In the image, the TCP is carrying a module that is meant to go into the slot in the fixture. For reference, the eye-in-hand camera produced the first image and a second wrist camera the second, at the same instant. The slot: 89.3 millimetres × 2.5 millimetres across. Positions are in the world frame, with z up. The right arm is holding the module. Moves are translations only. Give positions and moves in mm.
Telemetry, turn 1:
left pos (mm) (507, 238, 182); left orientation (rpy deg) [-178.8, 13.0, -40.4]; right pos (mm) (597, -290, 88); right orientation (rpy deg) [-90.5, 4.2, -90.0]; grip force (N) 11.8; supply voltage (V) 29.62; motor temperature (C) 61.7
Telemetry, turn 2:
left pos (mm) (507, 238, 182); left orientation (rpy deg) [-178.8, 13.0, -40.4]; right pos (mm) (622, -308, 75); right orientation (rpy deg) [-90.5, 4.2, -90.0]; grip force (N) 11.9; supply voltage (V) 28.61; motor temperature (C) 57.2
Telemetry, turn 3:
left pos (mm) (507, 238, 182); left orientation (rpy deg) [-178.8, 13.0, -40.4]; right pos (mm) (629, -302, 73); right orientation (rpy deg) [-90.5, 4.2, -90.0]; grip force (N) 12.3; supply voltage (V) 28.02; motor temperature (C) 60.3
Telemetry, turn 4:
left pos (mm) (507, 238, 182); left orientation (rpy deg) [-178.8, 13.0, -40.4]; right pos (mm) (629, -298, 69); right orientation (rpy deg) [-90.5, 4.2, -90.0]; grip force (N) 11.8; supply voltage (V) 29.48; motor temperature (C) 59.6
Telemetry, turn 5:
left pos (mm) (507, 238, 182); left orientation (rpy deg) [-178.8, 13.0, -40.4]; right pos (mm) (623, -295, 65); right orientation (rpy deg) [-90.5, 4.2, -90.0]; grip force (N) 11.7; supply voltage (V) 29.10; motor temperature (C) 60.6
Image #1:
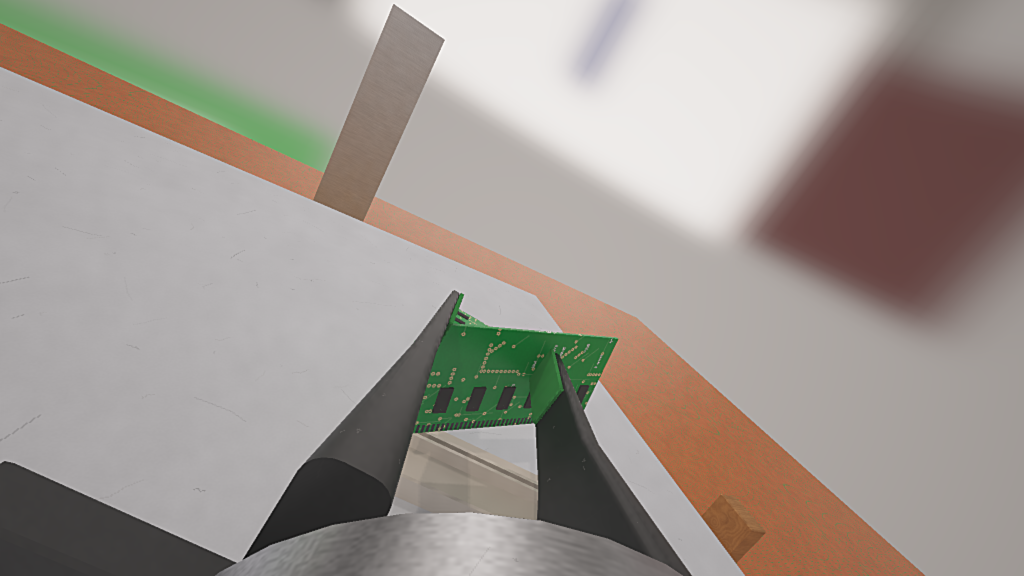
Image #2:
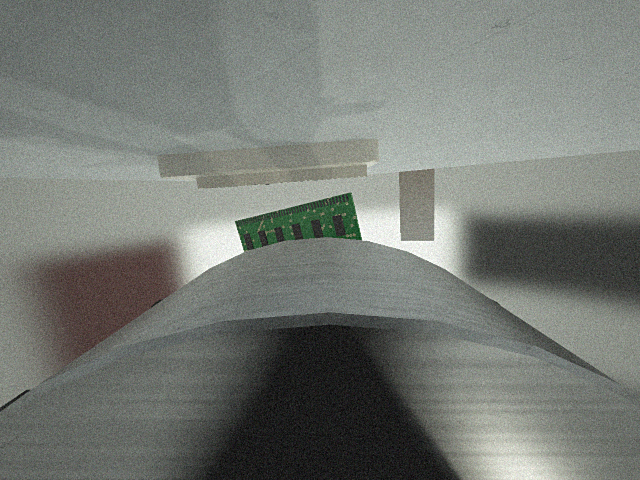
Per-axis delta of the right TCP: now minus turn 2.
(1, 13, -10)
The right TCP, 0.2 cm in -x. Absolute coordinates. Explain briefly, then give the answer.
Now at (623, -295, 65)
Move by (-2, 0, 0)
x: 623 - 2 = 621
y: -295 + 0 = -295
z: 65 + 0 = 65
So: (621, -295, 65)
